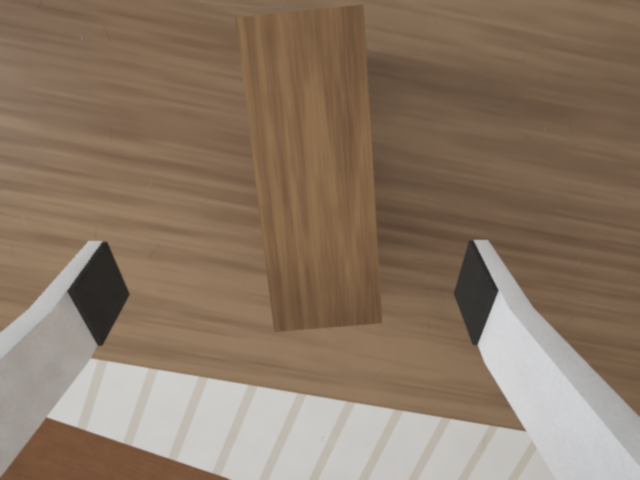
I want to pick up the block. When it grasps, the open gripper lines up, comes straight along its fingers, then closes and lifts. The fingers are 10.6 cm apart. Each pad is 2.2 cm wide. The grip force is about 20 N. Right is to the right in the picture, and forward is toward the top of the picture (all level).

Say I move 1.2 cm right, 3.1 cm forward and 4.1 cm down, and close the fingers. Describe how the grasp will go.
It's held firmly, and lifts cleanly.

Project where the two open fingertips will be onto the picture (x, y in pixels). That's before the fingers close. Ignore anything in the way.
(194, 164) and (461, 163)
